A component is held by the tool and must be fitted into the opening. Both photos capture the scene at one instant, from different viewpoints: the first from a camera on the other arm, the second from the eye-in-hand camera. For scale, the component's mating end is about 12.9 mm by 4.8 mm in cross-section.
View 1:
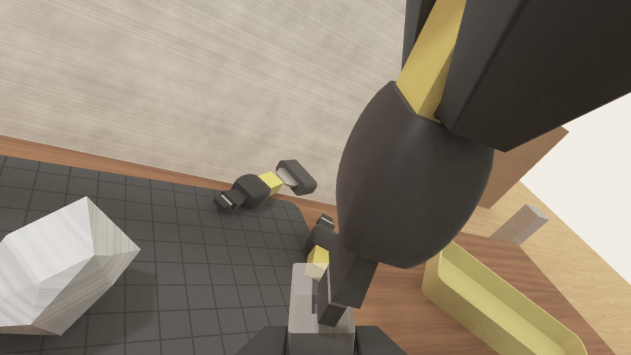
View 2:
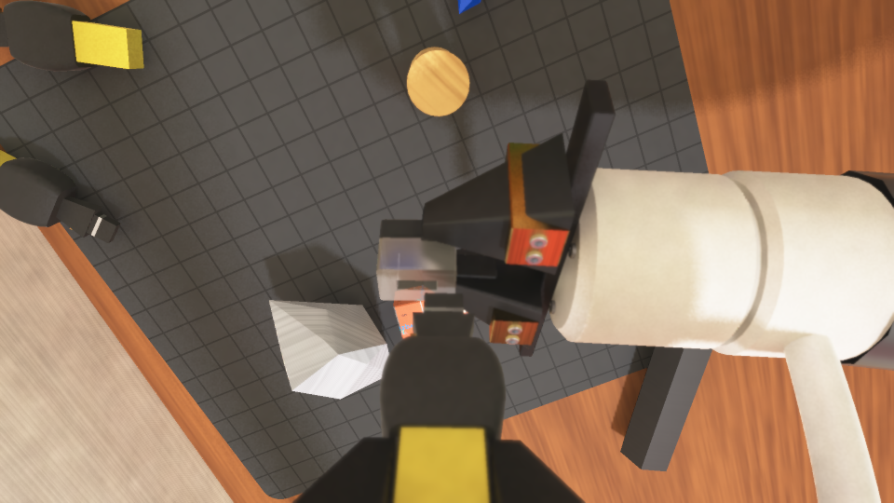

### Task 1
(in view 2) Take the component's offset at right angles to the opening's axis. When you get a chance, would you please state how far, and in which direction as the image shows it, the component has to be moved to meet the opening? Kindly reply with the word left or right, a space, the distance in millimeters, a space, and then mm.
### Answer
left 9.1 mm
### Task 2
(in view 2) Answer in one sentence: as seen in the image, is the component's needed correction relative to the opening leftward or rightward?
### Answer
Its needed correction is leftward.
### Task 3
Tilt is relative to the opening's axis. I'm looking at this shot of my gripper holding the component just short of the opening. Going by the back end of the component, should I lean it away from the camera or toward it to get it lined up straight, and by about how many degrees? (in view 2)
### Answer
Away from the camera, 20.8°
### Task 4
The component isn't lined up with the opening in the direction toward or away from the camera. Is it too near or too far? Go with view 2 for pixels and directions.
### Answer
Too near
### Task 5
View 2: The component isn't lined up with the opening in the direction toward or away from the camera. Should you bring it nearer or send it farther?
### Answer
Farther
